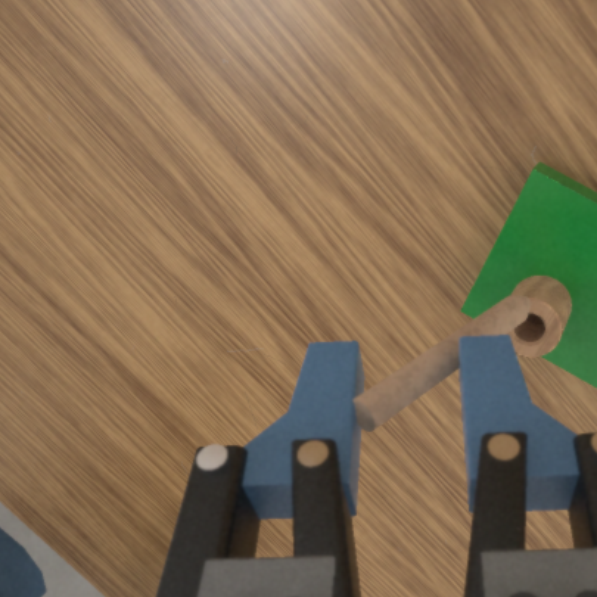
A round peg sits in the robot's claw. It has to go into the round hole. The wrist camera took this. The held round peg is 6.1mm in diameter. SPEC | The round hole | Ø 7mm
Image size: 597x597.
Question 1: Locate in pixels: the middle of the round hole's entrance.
(528, 328)
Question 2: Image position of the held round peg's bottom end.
(525, 302)
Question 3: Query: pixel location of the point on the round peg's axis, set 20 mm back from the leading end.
(465, 344)
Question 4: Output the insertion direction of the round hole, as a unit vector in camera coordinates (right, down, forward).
[0.36, -0.51, 0.78]
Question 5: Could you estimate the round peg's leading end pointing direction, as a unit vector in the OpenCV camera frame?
[0.67, -0.48, 0.56]
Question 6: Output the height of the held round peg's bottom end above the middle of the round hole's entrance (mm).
2
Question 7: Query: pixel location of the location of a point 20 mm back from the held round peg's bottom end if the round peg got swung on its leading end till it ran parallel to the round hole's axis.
(502, 344)
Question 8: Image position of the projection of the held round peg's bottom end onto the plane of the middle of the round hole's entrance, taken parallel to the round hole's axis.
(528, 297)
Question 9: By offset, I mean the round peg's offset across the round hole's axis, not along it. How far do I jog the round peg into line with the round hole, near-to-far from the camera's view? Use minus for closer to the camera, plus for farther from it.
+6 mm
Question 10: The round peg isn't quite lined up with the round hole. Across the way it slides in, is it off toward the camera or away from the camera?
toward
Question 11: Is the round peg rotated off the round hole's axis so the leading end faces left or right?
Right
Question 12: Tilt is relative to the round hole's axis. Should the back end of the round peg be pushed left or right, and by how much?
Right, 18°
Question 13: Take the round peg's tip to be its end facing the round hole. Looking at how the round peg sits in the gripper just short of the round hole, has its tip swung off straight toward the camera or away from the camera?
Its tip has swung 13° toward the camera.
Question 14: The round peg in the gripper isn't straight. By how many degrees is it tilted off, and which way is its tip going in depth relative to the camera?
13°, tip toward the camera
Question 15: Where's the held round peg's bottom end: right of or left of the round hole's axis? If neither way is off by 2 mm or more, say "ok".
Left
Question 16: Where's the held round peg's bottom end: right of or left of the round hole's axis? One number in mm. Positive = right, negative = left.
-3
